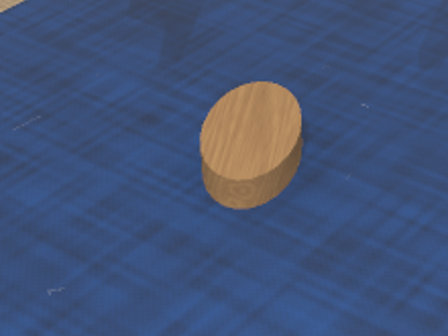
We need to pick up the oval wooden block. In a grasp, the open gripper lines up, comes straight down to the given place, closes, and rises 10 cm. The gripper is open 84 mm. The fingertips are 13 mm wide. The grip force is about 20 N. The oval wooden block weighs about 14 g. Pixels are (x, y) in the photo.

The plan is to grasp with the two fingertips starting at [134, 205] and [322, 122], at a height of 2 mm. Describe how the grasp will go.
It's held firmly, and lifts cleanly.
